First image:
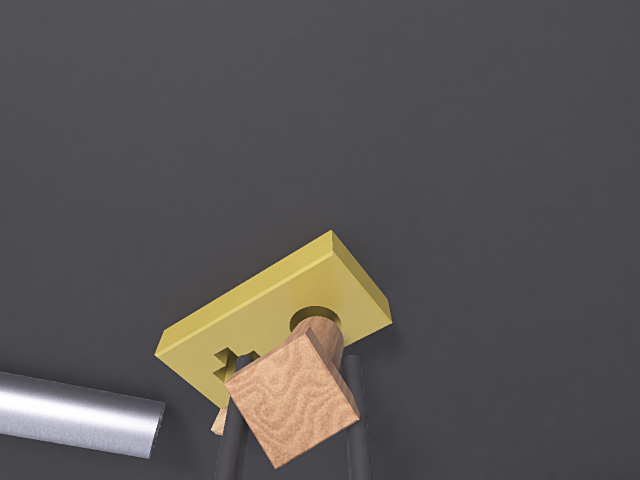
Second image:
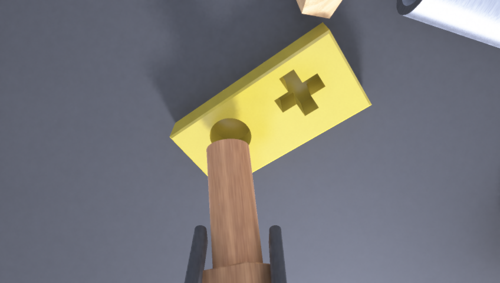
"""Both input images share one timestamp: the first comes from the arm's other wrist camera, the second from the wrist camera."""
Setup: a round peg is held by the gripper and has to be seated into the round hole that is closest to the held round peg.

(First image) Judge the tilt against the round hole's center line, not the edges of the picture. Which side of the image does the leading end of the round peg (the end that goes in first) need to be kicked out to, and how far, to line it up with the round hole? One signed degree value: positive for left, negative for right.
6°
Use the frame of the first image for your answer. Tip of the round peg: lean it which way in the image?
Left
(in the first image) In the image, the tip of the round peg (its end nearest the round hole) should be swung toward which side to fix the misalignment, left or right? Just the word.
left
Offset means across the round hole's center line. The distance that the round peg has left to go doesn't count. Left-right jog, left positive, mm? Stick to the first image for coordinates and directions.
0.8 mm
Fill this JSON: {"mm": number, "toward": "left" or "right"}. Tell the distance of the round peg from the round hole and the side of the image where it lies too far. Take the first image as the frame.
{"mm": 0.8, "toward": "right"}
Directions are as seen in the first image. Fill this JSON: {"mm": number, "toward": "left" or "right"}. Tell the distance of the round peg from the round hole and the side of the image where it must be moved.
{"mm": 0.8, "toward": "left"}
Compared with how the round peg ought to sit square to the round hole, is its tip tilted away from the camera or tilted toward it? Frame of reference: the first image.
Away from the camera
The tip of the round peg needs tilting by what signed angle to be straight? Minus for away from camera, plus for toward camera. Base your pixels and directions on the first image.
+31°
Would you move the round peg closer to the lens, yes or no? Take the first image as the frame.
No
